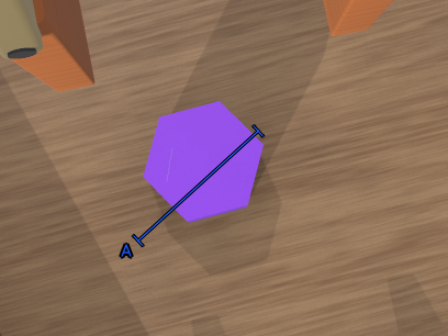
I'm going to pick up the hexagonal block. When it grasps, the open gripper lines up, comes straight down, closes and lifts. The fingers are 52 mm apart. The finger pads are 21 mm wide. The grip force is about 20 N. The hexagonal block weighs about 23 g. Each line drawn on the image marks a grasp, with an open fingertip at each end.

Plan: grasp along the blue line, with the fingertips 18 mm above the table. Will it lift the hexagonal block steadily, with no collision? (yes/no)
yes
